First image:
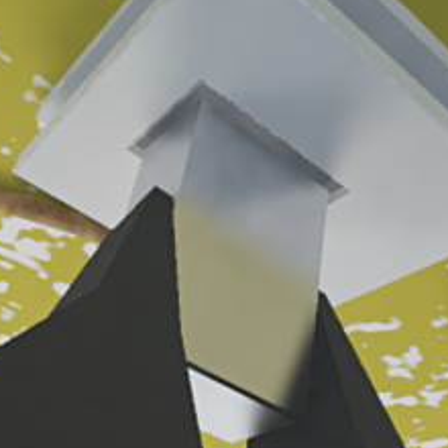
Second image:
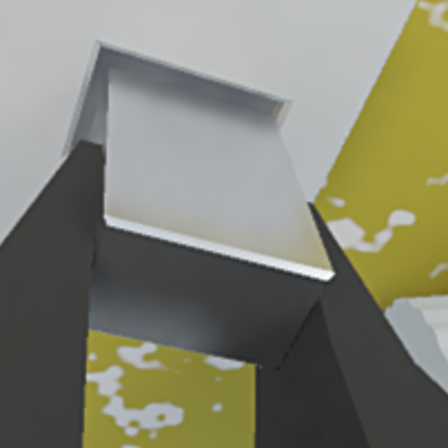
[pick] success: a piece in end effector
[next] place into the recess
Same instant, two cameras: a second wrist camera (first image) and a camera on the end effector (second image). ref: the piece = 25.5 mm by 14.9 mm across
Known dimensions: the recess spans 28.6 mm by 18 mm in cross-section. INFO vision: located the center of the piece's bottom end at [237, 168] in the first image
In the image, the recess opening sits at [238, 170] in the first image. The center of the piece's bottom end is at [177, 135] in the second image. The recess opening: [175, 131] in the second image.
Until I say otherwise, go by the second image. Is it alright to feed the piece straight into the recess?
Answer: Yes. It's lined up and straight, so guide it straight in.
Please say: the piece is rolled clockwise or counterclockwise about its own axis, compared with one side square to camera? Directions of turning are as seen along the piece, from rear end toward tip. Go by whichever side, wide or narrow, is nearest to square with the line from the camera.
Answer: Clockwise
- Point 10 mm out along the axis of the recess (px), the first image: [229, 219]
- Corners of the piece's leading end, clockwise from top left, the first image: [150, 147], [203, 100], [323, 188], [265, 223]
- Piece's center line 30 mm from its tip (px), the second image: [192, 250]
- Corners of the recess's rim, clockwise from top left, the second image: [99, 47], [285, 105], [240, 203], [67, 156]
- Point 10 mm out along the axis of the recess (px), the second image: [179, 163]
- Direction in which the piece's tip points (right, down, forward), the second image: [-0.07, -0.56, 0.82]
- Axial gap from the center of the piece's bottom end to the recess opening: 0.2 mm
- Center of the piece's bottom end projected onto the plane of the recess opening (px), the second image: [177, 134]
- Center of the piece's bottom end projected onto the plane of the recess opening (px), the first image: [238, 167]
